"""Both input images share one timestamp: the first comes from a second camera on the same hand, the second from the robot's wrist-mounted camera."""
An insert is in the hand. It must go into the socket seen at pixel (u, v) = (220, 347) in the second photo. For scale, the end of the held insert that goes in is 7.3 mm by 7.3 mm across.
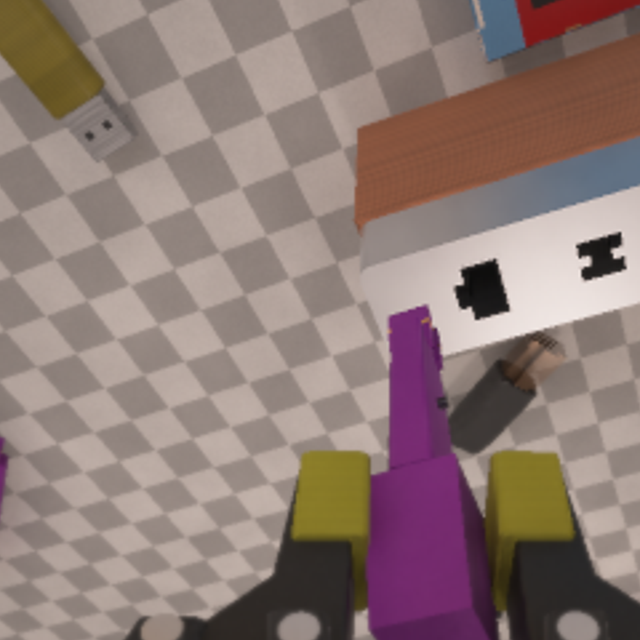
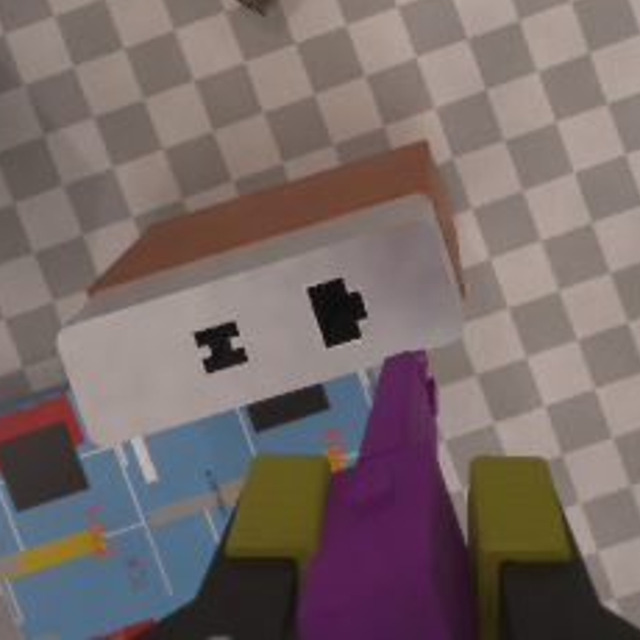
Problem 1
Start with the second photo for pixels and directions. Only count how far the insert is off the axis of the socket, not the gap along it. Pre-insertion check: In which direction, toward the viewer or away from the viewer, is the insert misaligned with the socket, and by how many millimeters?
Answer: Toward the viewer, 12.1 mm
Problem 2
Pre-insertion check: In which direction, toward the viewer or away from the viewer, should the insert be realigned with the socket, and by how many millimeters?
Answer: Away from the viewer, 12.1 mm
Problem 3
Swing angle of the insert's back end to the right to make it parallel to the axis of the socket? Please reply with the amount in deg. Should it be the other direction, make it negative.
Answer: 1.9
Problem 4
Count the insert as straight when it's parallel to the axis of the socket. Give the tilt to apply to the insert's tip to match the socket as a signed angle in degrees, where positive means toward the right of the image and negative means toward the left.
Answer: -1.9°
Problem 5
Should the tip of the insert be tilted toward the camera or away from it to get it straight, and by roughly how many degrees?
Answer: Toward the camera, 2.7°
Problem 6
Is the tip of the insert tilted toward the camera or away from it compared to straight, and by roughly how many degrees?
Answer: Away from the camera, 2.7°
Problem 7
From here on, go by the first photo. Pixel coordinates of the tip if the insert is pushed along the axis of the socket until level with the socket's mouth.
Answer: x=411, y=274
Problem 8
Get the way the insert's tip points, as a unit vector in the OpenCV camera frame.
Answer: [-0.05, -0.77, 0.64]
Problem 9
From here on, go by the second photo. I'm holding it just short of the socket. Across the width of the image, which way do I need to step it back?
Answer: To the left.
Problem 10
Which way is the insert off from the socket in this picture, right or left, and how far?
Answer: Right, 33.7 mm
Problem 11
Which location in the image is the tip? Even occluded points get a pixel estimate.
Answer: x=410, y=374
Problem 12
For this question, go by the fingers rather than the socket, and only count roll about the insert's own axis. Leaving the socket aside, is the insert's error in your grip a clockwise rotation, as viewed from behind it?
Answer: No
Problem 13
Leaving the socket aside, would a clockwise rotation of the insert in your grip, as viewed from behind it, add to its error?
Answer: No
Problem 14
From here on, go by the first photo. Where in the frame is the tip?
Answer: x=414, y=325
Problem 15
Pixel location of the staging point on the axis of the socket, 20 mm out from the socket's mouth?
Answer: x=622, y=319
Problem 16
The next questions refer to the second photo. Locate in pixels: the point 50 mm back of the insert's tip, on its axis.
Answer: x=397, y=570
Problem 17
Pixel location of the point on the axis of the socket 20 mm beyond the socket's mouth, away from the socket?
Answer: x=193, y=402
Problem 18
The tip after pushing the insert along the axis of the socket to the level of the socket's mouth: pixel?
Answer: x=411, y=332
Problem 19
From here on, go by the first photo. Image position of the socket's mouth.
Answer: x=601, y=257
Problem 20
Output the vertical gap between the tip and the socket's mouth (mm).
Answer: 16.3 mm
